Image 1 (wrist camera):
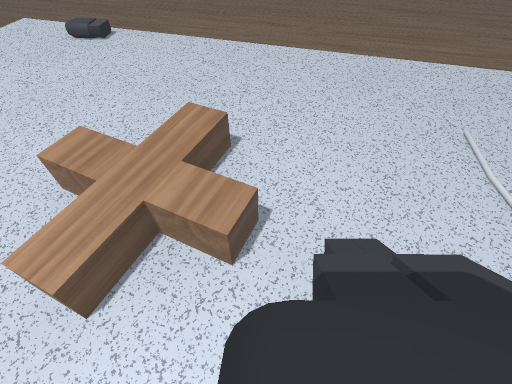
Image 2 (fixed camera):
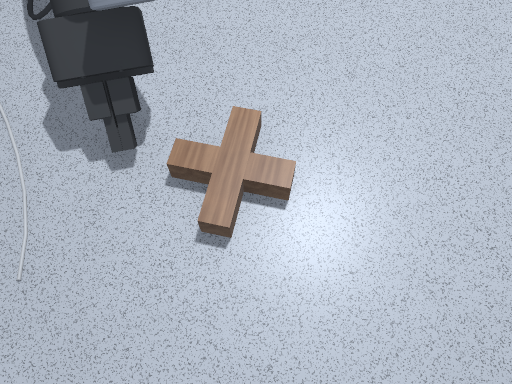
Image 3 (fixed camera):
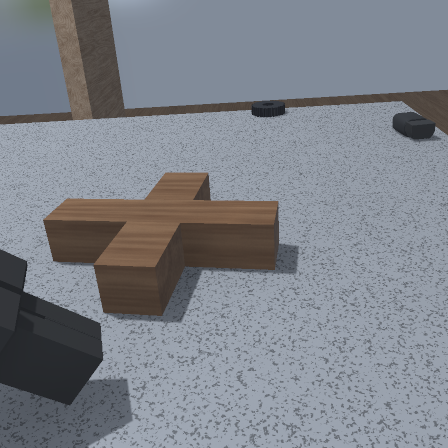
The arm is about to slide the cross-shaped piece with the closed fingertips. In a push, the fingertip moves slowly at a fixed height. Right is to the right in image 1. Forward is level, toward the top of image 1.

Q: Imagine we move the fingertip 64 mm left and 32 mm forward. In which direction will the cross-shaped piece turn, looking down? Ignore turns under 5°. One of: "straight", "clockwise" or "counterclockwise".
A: straight
